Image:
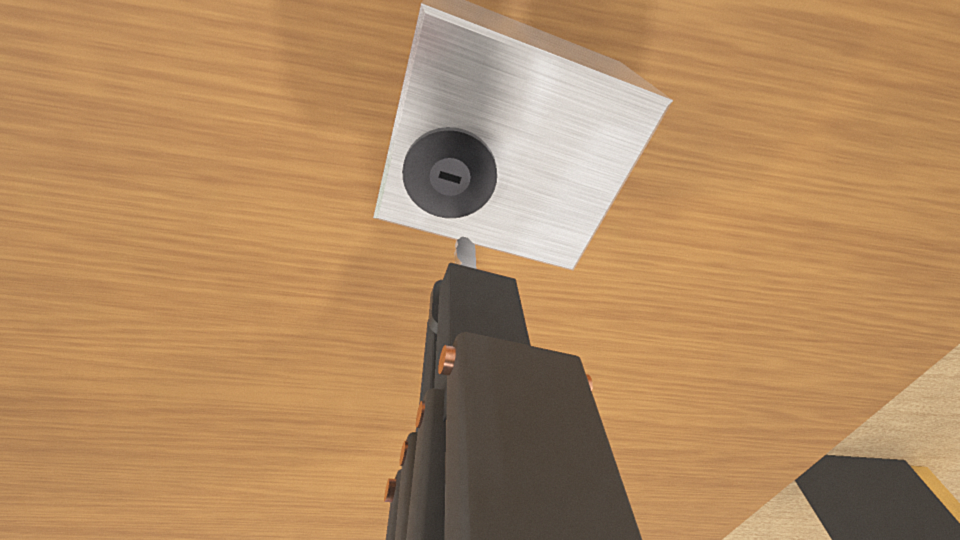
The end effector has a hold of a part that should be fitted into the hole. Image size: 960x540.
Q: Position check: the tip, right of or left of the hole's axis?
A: right
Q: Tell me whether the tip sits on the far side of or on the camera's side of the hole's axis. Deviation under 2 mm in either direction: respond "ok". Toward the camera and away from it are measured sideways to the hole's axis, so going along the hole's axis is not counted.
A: far side
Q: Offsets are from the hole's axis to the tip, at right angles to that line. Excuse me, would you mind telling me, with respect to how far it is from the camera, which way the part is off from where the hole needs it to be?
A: Too far from the camera
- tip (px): (464, 239)
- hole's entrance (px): (450, 177)
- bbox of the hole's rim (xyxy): [438, 170, 462, 184]
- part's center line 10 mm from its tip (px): (464, 257)
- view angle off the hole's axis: 25 degrees
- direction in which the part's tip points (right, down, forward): [-0.04, -0.60, 0.80]
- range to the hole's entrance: 13.7 cm
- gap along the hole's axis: 7.6 mm
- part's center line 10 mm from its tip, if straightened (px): (464, 257)
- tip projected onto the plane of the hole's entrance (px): (463, 227)
